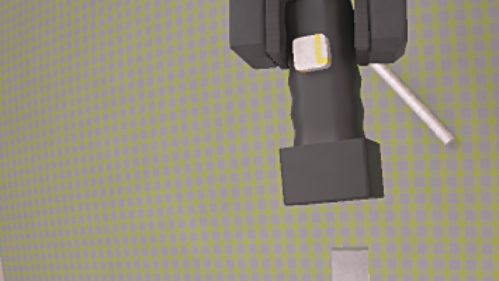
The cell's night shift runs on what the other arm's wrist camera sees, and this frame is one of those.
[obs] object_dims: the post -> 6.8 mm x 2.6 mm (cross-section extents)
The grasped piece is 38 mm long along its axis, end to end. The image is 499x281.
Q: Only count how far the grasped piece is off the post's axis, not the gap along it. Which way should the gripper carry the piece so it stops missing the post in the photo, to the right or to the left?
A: It should carry it to the right.

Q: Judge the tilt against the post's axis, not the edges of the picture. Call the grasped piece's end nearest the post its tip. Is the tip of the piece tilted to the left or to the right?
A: The tip is tilted to the right.

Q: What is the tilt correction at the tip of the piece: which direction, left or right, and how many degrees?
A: Left, 3°

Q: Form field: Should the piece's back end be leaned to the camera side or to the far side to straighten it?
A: The back end should be leaned 13° to the camera side.

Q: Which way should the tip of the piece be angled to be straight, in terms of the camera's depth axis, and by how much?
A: Away from the camera, 13°
